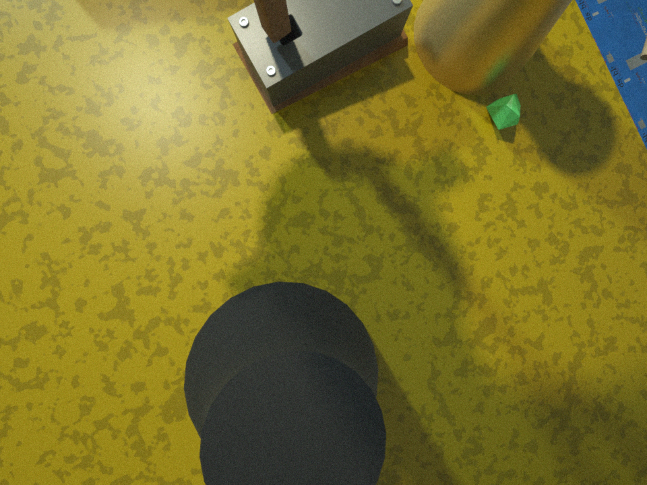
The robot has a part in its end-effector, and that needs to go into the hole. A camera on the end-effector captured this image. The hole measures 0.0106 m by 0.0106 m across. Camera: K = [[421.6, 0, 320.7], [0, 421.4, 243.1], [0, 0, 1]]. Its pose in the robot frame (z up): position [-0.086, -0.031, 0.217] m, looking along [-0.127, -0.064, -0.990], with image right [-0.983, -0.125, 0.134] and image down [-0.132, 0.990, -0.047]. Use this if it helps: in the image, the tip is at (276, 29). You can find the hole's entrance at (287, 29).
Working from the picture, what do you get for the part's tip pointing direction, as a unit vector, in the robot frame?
[-0.14, -0.06, -0.99]
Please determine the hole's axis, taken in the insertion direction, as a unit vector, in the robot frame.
[-0.12, -0.09, -0.99]
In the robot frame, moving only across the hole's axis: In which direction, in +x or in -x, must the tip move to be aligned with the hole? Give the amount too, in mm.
-x, 3.8 mm
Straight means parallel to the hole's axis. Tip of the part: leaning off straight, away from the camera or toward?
Toward
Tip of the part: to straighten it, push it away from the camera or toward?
Away
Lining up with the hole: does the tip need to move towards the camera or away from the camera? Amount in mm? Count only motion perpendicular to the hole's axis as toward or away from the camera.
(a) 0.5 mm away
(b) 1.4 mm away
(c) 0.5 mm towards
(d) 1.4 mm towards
b
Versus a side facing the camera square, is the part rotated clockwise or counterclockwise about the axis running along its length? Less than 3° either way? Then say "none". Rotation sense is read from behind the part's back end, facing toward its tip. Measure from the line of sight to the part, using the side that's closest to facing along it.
counterclockwise
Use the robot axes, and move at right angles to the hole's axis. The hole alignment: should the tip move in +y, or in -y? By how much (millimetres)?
-y, 2.7 mm
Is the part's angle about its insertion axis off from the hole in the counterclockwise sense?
Yes.
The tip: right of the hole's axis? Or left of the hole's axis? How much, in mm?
left, 4.5 mm
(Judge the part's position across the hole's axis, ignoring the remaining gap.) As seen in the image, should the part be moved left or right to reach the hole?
Right
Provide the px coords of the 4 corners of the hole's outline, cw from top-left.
(270, 25), (291, 13), (303, 34), (282, 46)
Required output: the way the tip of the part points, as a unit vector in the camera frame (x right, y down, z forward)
[0.02, 0.01, 1.00]
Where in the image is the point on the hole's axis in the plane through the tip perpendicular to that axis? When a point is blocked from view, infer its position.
(286, 23)
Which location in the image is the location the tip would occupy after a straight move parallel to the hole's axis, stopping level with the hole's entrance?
(277, 34)
